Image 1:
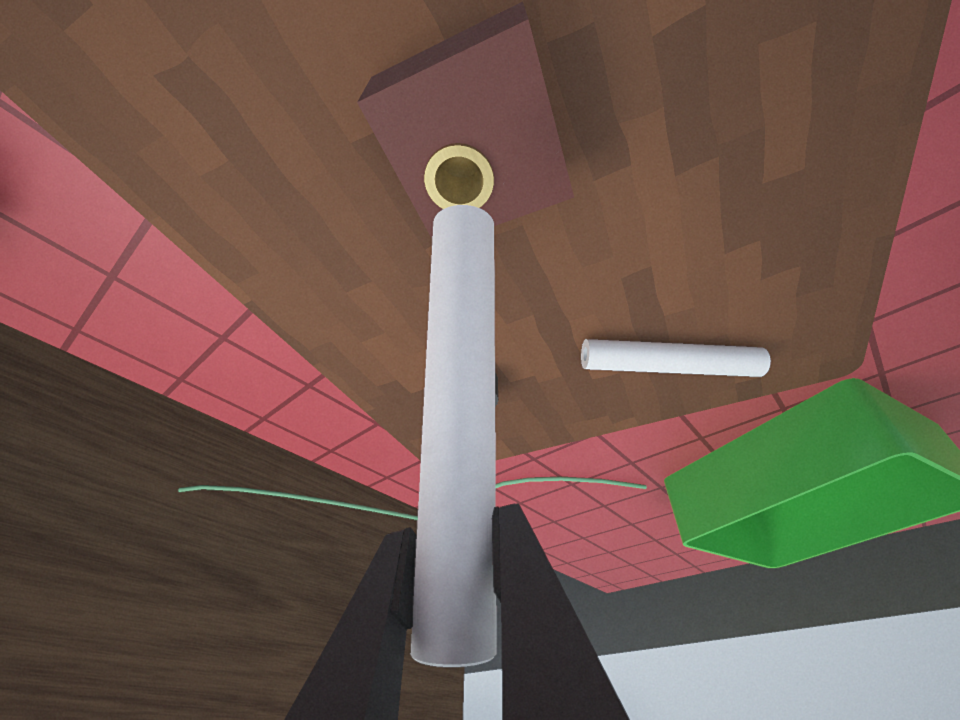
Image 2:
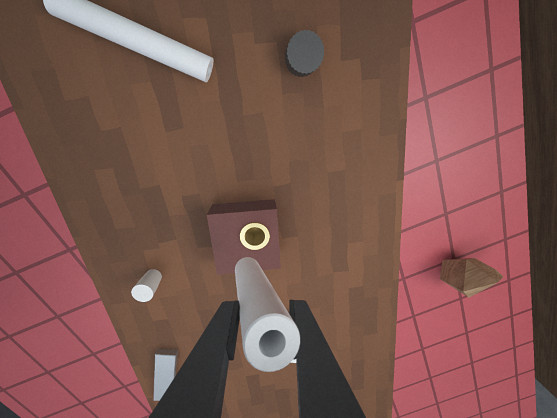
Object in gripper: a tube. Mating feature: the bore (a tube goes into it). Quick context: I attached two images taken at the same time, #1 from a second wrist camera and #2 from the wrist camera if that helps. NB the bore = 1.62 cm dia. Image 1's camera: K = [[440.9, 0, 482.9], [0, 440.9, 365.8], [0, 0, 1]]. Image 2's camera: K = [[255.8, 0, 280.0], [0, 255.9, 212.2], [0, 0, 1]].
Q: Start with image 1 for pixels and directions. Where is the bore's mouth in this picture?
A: (459, 181)
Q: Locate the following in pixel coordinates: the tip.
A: (463, 225)
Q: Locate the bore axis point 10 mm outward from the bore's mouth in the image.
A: (457, 195)
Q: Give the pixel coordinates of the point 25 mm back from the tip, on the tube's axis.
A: (461, 310)
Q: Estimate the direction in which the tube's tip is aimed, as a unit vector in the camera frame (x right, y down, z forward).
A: [0.00, -0.94, 0.35]
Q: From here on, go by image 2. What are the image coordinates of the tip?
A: (247, 269)
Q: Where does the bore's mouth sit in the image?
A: (254, 236)
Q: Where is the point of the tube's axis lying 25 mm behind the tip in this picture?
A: (250, 278)
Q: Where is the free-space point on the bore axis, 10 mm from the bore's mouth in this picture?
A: (254, 242)
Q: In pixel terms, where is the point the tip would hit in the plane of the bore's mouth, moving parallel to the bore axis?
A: (249, 242)
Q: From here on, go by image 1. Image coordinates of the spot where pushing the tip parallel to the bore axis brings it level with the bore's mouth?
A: (467, 162)
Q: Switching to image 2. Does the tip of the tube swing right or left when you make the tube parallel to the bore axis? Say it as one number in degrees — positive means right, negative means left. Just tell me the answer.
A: 5.3
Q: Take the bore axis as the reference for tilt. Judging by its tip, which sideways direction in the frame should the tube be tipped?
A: Right
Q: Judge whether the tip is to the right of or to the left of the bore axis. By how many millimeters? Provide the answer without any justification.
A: 4.3 mm left
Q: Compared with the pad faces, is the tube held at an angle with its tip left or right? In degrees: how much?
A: 11.8° left
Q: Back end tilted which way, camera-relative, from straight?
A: Toward the camera.
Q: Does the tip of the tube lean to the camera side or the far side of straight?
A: It leans to the far side, by 21.0°.
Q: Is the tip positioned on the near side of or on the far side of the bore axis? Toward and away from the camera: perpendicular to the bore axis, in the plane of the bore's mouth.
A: Far side
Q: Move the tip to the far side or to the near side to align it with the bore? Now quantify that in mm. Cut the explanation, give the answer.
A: 5.2 mm to the near side
